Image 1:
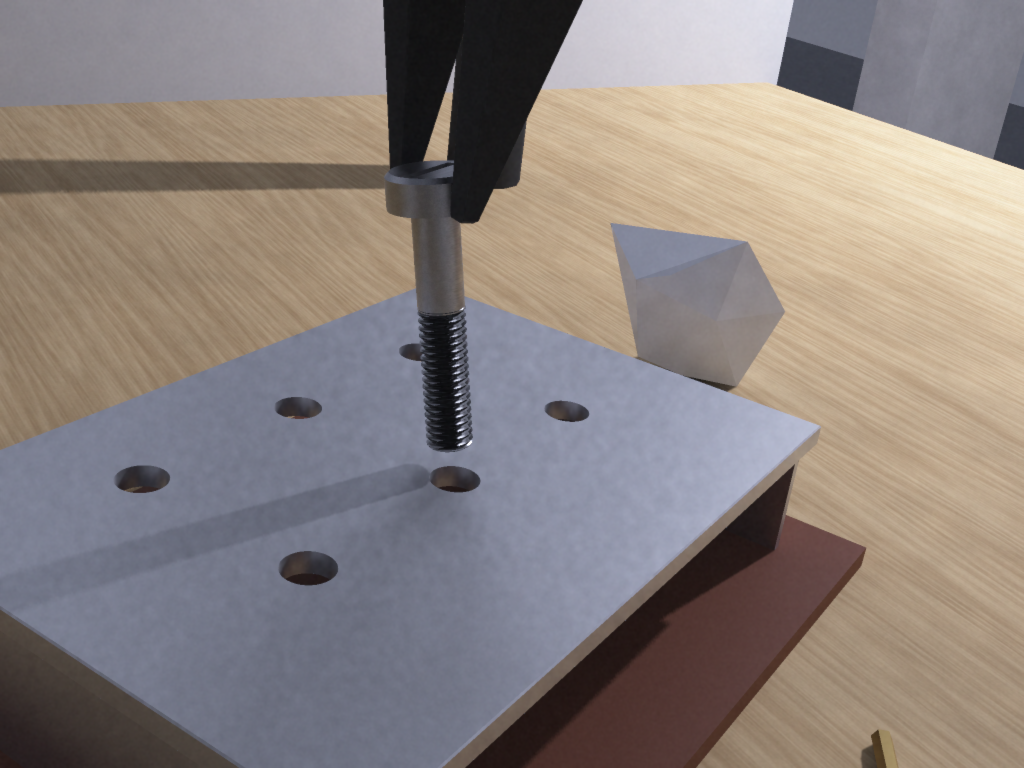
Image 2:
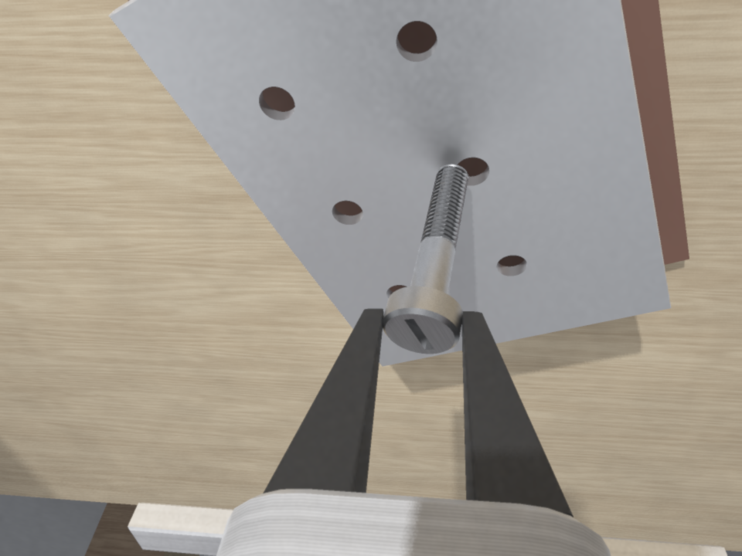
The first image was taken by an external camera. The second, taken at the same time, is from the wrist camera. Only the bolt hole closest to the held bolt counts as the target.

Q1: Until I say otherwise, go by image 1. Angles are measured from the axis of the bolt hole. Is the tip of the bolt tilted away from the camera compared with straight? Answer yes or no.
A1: no
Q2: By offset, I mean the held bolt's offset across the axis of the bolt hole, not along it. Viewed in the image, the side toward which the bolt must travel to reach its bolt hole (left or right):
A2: Right
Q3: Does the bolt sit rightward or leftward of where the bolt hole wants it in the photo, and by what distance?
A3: Leftward, 2.1 mm
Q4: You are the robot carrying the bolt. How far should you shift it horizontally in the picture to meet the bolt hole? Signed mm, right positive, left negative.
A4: +2.1 mm
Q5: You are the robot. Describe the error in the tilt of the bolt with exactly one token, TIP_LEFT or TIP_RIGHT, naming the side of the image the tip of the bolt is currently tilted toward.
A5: TIP_RIGHT
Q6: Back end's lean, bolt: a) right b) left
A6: b
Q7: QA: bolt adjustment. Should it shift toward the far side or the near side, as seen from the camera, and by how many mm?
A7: Near side, 7.4 mm
